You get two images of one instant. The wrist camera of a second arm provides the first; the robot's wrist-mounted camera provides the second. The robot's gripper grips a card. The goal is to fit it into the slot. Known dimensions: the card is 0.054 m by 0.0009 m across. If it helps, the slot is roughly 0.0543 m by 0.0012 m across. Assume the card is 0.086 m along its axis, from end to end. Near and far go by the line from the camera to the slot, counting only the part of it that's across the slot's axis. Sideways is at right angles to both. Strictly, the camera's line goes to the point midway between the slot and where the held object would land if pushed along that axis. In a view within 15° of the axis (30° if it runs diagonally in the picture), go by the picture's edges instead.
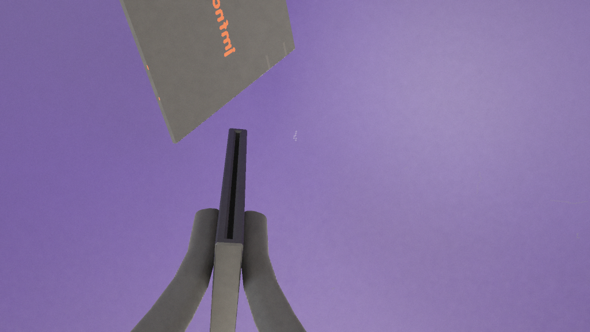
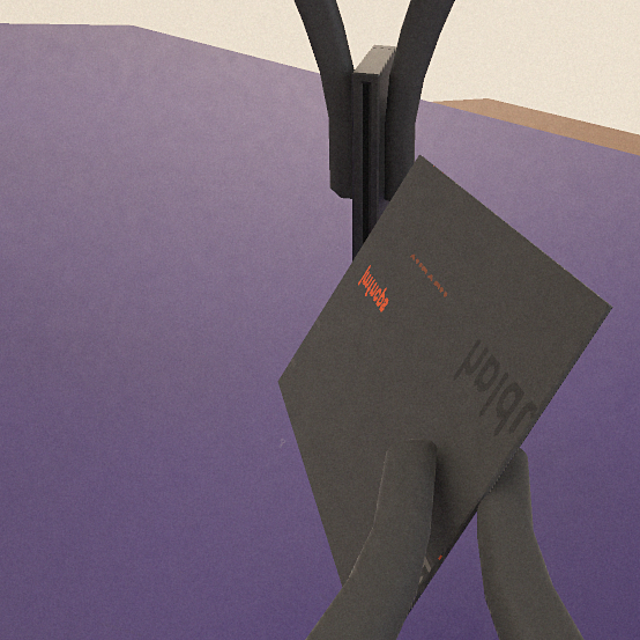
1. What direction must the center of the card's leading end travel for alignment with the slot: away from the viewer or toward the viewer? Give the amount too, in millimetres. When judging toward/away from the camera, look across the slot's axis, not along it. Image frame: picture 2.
toward, 5.7 mm
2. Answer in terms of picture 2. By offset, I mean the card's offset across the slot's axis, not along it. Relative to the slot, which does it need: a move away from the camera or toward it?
toward
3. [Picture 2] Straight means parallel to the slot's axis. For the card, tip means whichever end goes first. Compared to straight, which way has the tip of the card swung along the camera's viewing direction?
Away from the camera
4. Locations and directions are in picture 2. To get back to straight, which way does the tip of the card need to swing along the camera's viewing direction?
Toward the camera
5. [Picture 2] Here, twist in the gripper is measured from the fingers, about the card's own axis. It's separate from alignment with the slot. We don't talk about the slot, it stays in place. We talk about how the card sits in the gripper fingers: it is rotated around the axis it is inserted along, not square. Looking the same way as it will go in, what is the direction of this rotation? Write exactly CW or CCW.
CW
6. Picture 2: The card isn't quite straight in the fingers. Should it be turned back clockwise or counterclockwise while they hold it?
It should be turned back counterclockwise, 31 degrees.
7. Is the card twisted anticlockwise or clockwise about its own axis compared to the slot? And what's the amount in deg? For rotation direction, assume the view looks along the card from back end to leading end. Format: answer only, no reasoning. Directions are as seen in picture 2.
clockwise, 32°
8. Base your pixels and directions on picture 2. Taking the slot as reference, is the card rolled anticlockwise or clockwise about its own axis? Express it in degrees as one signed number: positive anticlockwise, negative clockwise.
-32
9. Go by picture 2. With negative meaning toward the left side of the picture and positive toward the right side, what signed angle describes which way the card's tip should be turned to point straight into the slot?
+16°
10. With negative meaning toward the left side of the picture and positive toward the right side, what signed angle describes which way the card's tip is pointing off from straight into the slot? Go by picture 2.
-16°
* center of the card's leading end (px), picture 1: (244, 88)
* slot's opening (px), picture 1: (234, 173)
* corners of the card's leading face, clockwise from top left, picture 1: (177, 140), (290, 50), (293, 50), (180, 140)
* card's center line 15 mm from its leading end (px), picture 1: (228, 27)
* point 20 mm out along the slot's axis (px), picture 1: (240, 98)
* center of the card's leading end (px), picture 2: (349, 270)
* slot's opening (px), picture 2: (365, 211)
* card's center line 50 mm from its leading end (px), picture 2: (412, 371)
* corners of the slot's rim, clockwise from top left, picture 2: (362, 89), (368, 90), (367, 321), (362, 321)
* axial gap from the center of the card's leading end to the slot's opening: 20.7 mm
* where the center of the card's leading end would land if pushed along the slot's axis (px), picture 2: (361, 236)
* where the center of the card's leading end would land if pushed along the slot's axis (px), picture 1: (238, 163)
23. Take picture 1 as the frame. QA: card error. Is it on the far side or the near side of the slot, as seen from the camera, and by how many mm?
Far side, 5.7 mm
